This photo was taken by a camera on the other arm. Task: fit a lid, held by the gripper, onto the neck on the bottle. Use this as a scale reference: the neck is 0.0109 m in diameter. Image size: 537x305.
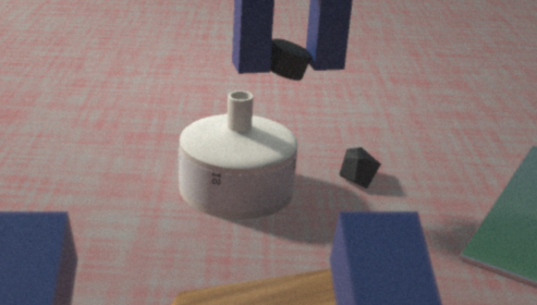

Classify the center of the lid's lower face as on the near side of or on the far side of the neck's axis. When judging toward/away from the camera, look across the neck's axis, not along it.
far side
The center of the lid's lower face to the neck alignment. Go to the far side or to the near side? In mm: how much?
near side, 8.5 mm
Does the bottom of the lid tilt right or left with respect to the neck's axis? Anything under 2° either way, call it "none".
left
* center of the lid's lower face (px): (282,70)
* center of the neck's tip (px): (240,95)
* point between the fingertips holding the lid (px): (287,65)
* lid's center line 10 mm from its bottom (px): (291,49)
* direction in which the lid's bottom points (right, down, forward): [-0.34, 0.86, 0.39]
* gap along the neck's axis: 9.0 mm
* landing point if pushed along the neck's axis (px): (281,90)
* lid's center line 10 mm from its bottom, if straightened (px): (284,48)
